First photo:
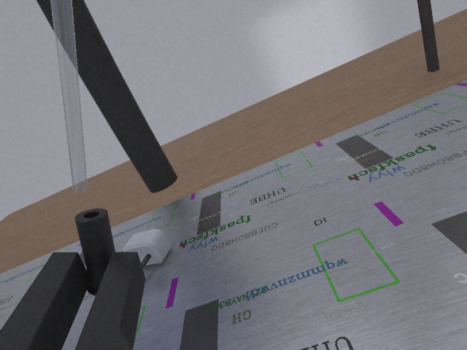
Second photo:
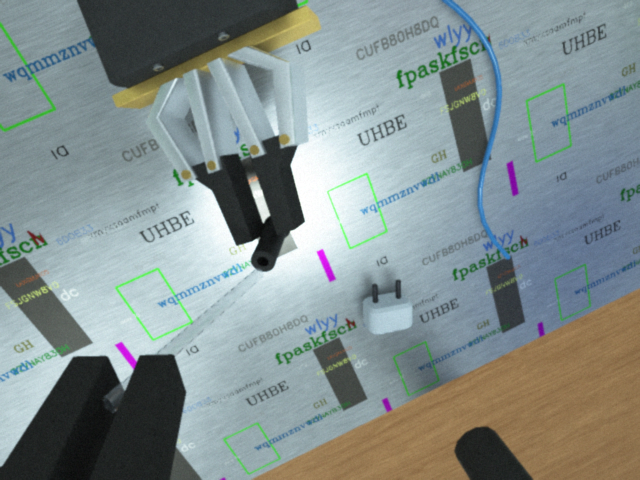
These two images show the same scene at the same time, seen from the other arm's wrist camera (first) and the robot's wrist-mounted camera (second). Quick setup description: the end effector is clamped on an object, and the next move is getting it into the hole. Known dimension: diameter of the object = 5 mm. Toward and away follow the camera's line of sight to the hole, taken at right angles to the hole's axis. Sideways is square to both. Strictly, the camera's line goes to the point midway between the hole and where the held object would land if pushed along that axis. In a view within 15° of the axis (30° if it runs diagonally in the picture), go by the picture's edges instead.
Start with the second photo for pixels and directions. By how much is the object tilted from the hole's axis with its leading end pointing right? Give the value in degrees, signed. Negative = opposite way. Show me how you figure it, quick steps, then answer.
Leading end at (258, 273)
50 mm back along its center line: (181, 340)
If it were straight, that would be at (222, 362)
The difference has a component of 45.8 px left
At about 3.03 px/mm, that's 45.8 / 3.03 = 15.1 mm
Its rear end leans asin(15.1 / 50) = 18° that way, so its leading end points right
Answer: +18
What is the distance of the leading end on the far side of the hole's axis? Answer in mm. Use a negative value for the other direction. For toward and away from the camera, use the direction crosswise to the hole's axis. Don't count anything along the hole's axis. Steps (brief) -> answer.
The second photo: leading end at (258, 273), hole at (262, 261)
The first photo: leading end at (80, 189), hole at (91, 214)
Let g be the gap along the axis, d the offset away from the second photo's camera, and s the offset to the right in the second photo
s ≈ 0.3 mm
In the second photo it looks 5.4 mm out along the axis: 0.61 g + 0.79 d = 5.4
In the first photo it looks 10.1 mm out along the axis: 0.92 g + 0.12 d + 0.37 s = 10.1
Solving: g = 11.1 mm, d = -1.7 mm
Answer: -1.7
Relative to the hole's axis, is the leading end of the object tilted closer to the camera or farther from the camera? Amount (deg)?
0 degrees
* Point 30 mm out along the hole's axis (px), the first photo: (74, 138)
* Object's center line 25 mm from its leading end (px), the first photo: (74, 127)
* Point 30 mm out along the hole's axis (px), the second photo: (245, 304)
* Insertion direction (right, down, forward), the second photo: [0.11, -0.54, 0.83]
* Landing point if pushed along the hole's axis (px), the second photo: (264, 259)
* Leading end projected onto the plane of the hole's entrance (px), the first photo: (86, 216)
